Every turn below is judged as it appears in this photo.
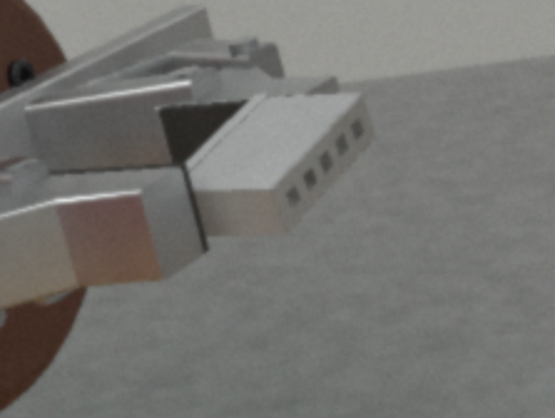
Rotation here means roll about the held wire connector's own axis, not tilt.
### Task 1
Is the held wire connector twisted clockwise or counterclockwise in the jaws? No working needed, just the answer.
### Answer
Counterclockwise
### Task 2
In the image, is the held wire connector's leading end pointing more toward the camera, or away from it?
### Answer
Toward
